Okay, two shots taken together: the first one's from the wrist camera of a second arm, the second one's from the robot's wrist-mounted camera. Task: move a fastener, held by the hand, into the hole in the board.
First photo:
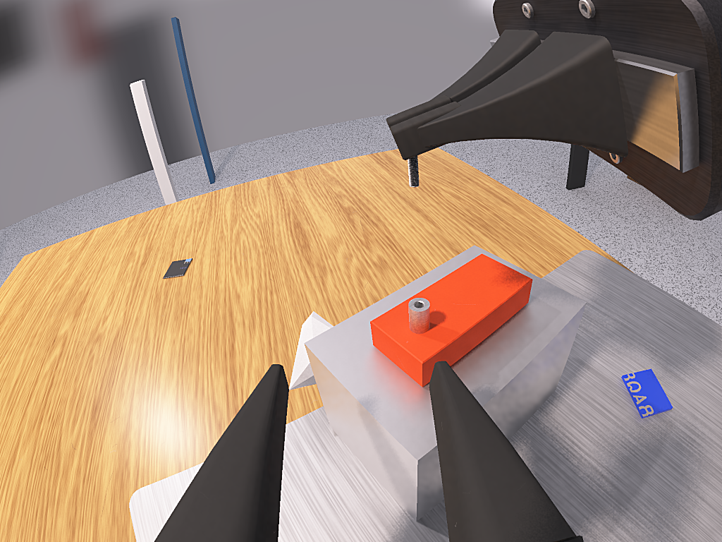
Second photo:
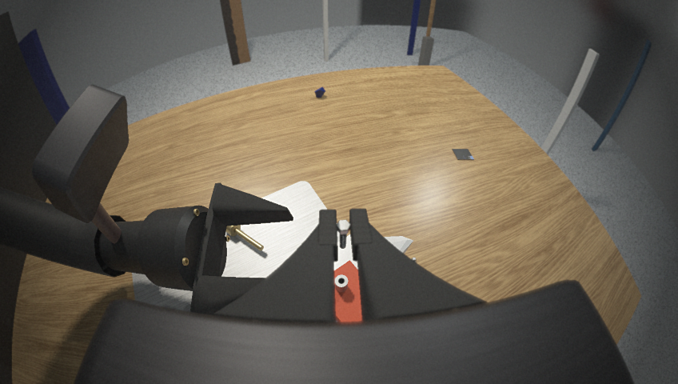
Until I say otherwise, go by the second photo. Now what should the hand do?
It's lined up and straight, so push it straight in.

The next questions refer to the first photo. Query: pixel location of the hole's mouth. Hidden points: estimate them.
(419, 304)

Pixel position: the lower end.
(414, 185)

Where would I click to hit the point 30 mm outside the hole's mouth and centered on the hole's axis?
(416, 229)

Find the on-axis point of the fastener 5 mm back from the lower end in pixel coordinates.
(413, 169)

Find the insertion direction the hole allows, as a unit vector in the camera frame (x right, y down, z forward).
[0.11, 0.82, 0.57]

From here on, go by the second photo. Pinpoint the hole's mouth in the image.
(341, 280)

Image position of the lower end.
(342, 245)

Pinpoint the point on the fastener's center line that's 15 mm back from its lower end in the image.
(343, 227)

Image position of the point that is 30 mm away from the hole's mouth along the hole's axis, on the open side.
(342, 260)

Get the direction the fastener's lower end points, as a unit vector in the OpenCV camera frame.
[0.00, 0.64, 0.77]

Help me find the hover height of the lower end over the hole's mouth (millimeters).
44.6 mm

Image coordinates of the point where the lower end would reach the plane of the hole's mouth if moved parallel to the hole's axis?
(341, 280)

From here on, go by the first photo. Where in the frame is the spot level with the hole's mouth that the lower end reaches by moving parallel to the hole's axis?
(418, 304)

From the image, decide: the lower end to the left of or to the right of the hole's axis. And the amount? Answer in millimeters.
Left, 0.1 mm
